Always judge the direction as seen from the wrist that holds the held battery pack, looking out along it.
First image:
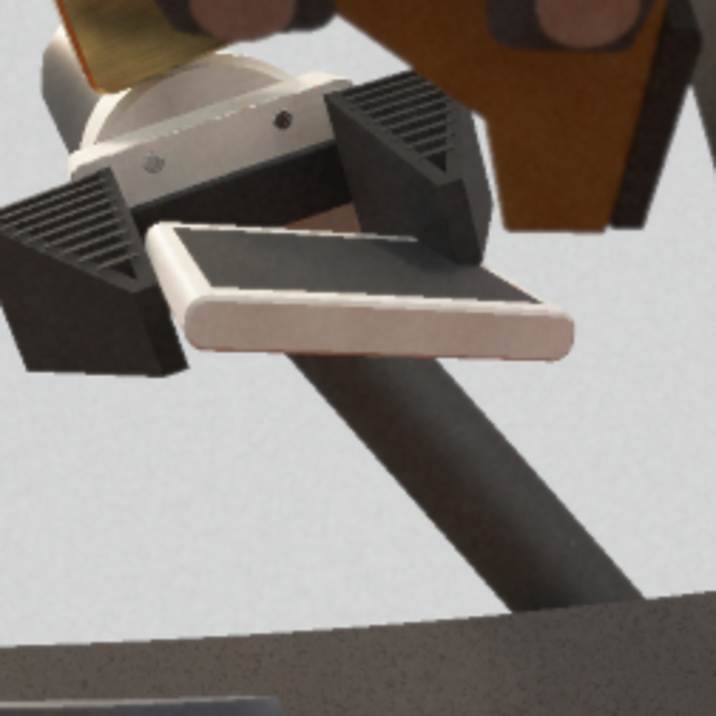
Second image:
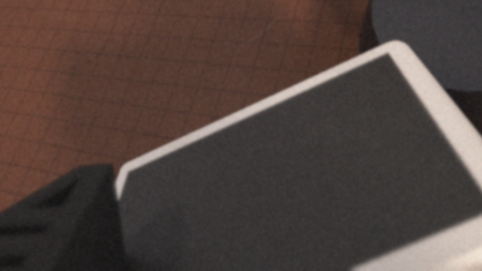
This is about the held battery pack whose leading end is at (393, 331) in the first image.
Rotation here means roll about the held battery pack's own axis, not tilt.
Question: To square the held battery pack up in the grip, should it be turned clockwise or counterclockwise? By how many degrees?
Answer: clockwise, 23°
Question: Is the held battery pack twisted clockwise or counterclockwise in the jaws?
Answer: counterclockwise
